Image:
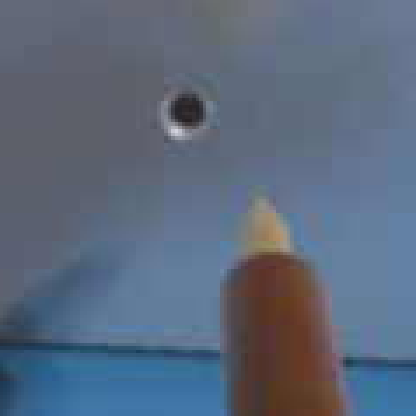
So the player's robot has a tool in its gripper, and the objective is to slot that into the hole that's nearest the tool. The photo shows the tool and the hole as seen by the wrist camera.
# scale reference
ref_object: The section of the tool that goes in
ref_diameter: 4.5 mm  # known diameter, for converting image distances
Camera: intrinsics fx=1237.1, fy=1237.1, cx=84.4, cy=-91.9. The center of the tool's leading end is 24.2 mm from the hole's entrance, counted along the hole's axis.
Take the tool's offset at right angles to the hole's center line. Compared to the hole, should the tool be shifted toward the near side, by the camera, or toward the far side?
Toward the far side, 1 mm.
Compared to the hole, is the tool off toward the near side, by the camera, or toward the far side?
Toward the near side, 1 mm.
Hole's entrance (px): (187, 114)
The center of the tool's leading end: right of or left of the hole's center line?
Right
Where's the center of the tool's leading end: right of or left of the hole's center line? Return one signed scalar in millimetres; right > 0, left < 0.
+8
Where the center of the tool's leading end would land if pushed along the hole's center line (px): (247, 104)
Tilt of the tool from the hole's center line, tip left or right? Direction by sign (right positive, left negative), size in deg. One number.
0
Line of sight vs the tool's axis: 29°
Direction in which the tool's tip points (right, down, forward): [0.07, -0.26, 0.96]
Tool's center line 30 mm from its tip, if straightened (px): (283, 382)
